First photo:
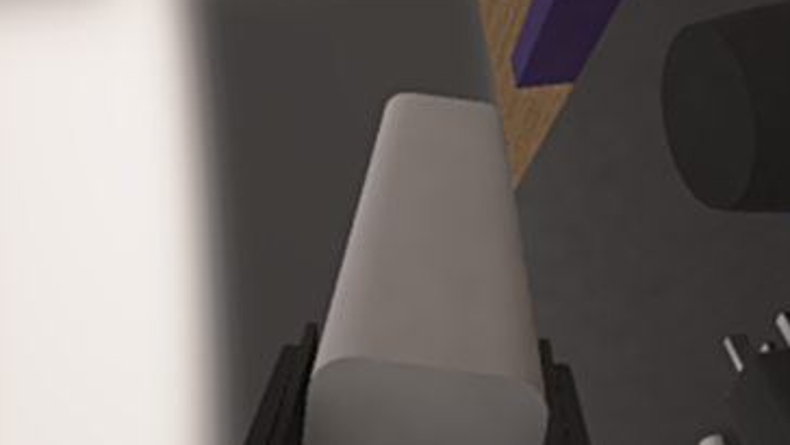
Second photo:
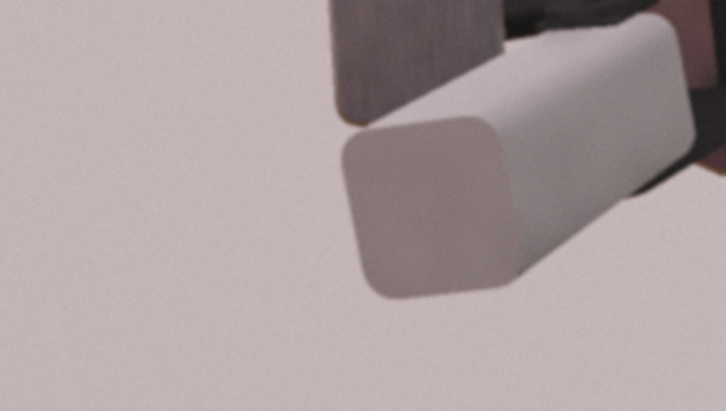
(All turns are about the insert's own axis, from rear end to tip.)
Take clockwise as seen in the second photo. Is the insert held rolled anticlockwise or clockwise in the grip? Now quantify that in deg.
4° anticlockwise
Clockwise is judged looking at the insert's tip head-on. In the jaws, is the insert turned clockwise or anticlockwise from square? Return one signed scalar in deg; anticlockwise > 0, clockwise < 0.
4
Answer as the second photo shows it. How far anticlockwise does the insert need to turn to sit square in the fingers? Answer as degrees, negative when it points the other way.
-4
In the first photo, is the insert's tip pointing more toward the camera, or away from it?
Away
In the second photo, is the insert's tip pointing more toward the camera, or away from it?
Toward
